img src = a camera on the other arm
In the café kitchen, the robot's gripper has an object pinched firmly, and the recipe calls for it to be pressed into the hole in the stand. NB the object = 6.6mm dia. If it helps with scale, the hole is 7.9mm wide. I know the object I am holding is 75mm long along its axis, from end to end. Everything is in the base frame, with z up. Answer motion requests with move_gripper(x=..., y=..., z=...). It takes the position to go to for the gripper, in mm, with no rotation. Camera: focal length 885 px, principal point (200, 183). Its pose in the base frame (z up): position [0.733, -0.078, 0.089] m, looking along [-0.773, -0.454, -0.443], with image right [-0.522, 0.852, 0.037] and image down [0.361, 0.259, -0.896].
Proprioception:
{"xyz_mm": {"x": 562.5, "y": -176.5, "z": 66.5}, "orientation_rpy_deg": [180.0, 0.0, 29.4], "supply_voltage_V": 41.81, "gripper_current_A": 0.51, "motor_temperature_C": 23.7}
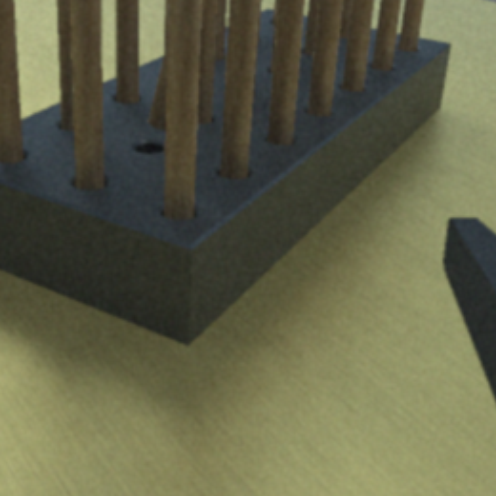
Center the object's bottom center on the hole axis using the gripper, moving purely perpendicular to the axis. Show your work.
Now at {"x": 562.5, "y": -176.5, "z": 66.5}
Move by {"x": 0.5, "y": -3.1, "z": 0.0}
x: 562.5 + 0.5 = 563.0
y: -176.5 - 3.1 = -179.6
z: 66.5 + 0.0 = 66.5
Final answer: move_gripper(x=563.0, y=-179.6, z=66.5)
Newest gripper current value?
0.51 A
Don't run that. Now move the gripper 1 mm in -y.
move_gripper(x=562.5, y=-177.5, z=66.5)
